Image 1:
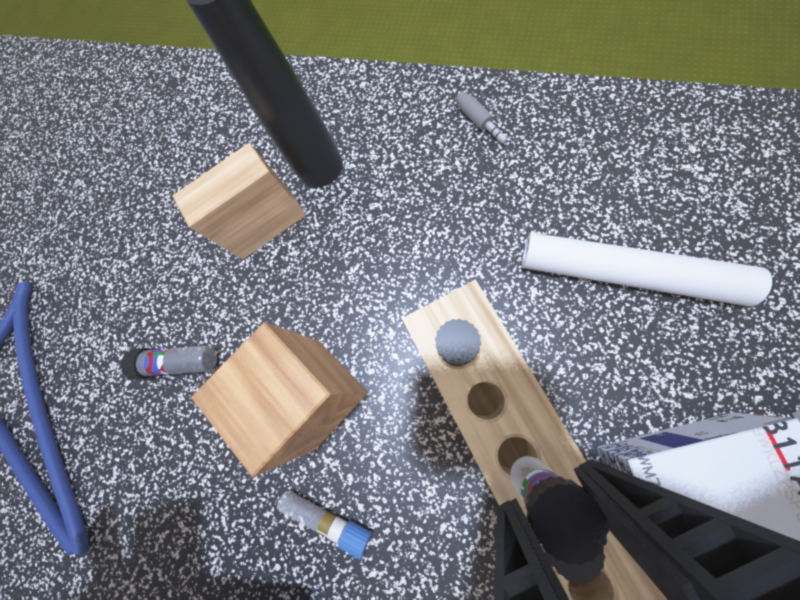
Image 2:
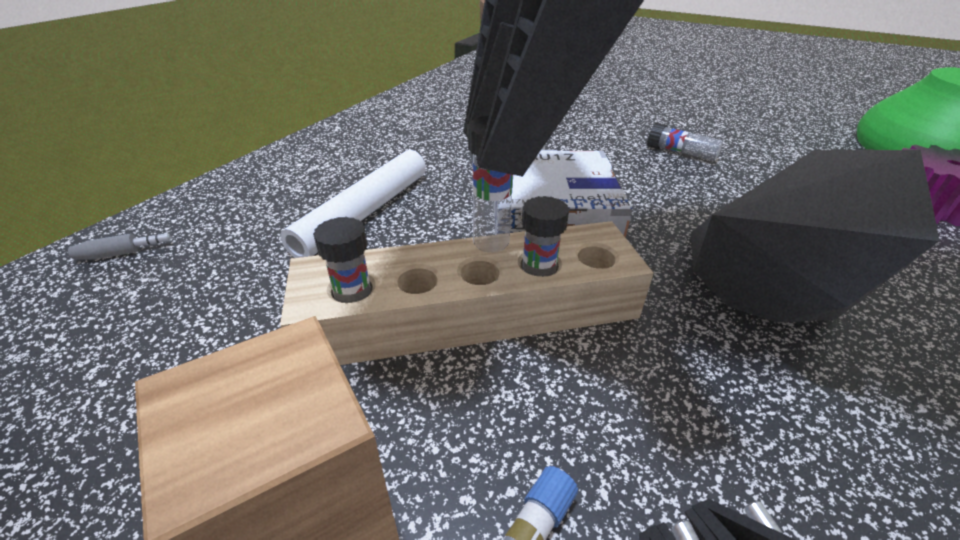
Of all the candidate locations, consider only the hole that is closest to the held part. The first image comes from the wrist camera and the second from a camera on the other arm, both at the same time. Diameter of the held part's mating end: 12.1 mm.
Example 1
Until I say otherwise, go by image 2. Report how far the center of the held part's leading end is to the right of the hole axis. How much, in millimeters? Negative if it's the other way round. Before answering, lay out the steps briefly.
Tip at [491, 242], hole at [479, 270]
Gap along the axis ≈ 11.4 mm
Pushed straight in, it lands at [490, 269]
Its miss has a component of 10.4 px right
Scale that way ≈ 2.87 px/mm
Offset = 10.4 / 2.87 = 3.6 mm
Answer: 3.6
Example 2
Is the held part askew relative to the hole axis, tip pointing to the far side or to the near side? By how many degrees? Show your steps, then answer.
If it were straight, the held part would be seen about 55° from end-on
It's seen about 55° from end-on
Its tail end leans 55 - 55 = 0°
Answer: 0°
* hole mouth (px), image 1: [517, 457]
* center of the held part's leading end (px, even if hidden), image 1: [529, 476]
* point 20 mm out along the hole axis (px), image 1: [529, 470]
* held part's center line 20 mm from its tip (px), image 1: [545, 494]
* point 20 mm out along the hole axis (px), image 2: [480, 221]
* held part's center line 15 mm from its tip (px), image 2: [492, 203]
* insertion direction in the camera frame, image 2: [-0.01, 0.78, 0.63]
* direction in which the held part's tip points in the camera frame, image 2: [-0.01, 0.78, 0.63]
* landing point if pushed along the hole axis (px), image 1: [522, 468]
